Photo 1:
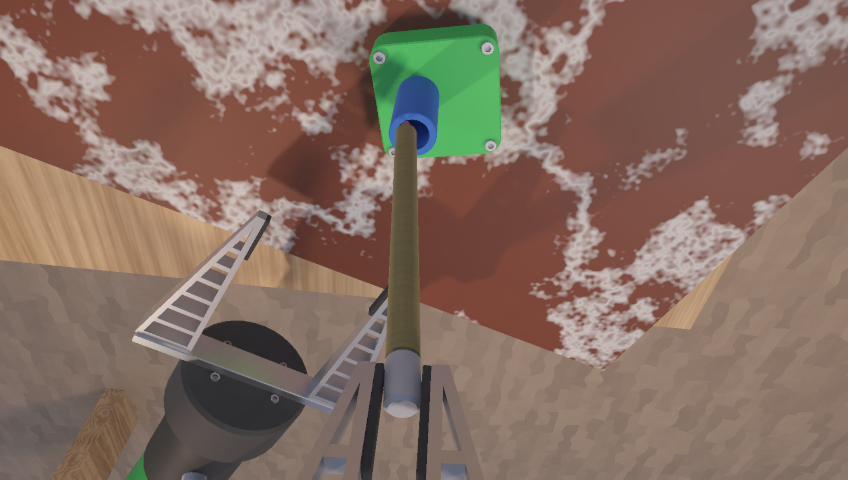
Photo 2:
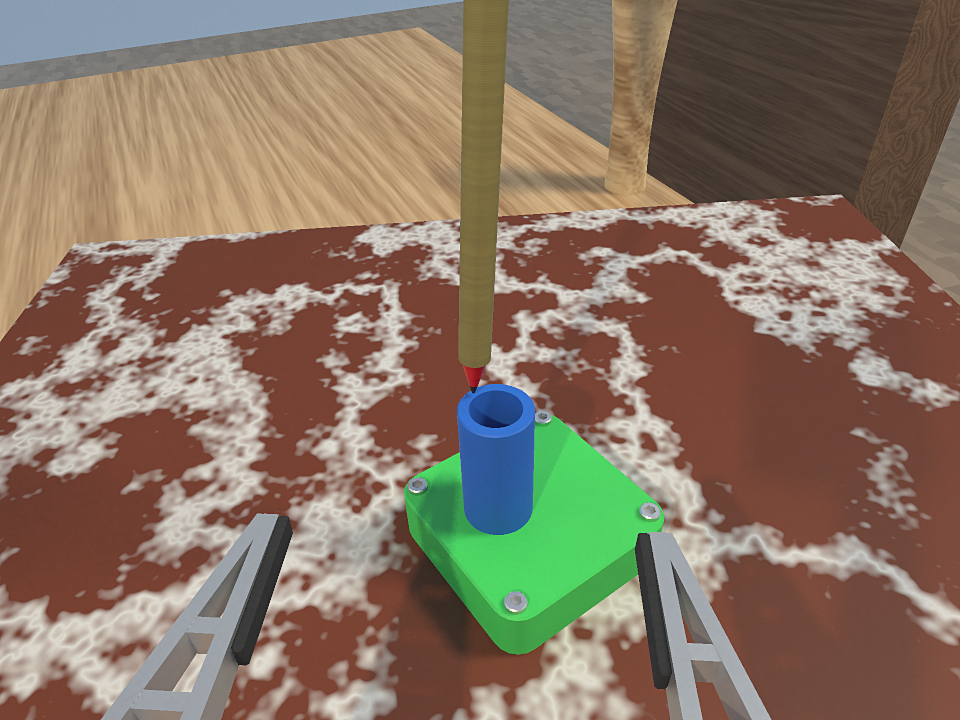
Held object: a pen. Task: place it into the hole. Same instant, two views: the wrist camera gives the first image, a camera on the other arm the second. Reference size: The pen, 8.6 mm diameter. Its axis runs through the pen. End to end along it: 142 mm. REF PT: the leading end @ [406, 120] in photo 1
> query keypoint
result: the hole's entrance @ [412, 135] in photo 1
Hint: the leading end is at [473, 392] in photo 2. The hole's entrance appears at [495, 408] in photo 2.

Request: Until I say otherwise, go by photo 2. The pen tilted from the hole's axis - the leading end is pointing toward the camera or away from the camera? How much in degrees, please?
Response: Toward, 2°
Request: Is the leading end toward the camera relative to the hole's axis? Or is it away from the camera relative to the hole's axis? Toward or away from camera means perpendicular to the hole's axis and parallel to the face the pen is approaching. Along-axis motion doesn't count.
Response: Away
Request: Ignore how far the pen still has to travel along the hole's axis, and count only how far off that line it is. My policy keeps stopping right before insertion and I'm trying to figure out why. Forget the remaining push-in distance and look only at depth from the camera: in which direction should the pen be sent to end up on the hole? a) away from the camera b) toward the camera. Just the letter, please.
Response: b
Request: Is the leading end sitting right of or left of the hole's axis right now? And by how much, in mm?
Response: Left, 5.9 mm
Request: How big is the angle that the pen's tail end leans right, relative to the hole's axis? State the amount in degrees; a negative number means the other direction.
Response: +4
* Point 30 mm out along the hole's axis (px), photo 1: [407, 170]
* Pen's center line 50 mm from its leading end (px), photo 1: [405, 184]
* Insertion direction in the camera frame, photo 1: [0.06, -0.61, 0.79]
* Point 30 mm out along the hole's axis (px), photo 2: [493, 318]
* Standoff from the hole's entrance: 1.3 mm
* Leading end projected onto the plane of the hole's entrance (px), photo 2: [473, 395]
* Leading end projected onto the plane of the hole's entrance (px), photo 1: [406, 119]
